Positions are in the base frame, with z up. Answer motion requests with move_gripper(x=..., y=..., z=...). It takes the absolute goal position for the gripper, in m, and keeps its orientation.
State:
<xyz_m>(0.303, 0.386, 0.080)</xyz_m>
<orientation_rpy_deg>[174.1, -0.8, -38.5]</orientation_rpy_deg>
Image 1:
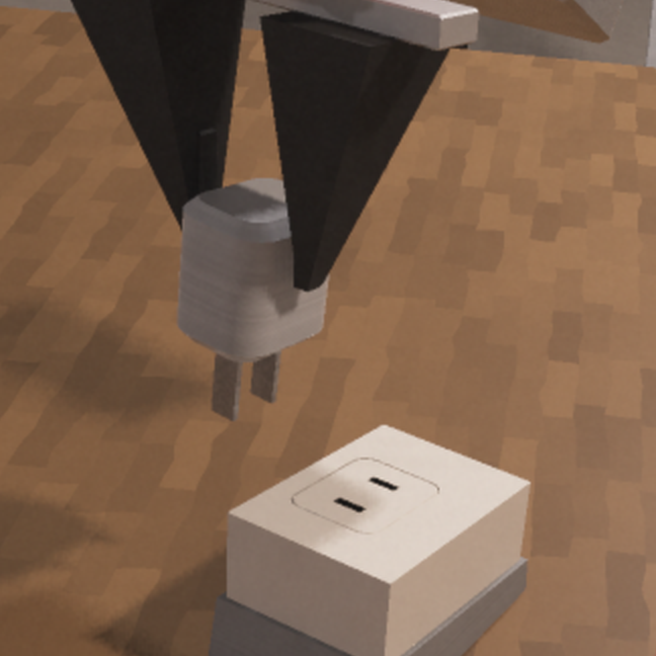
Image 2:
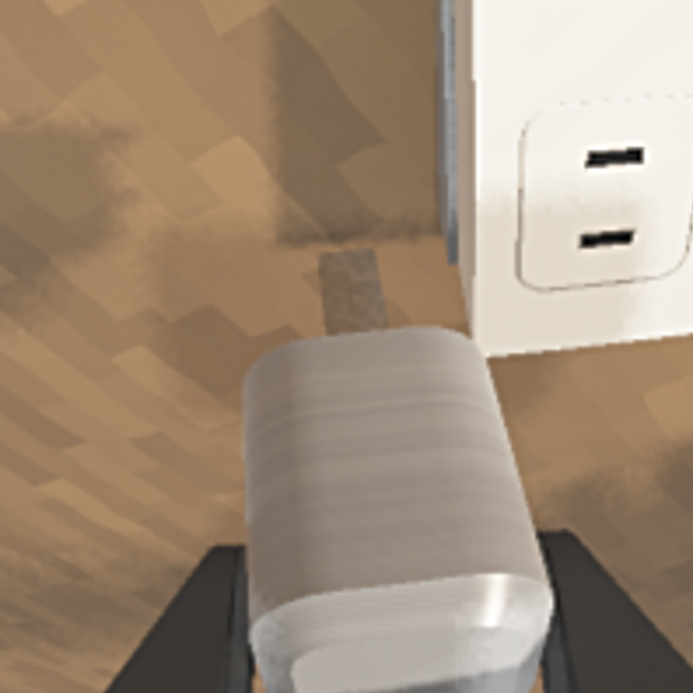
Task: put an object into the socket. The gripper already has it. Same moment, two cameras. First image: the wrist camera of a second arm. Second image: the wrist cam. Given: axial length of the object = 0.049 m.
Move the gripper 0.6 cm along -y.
move_gripper(x=0.303, y=0.380, z=0.080)
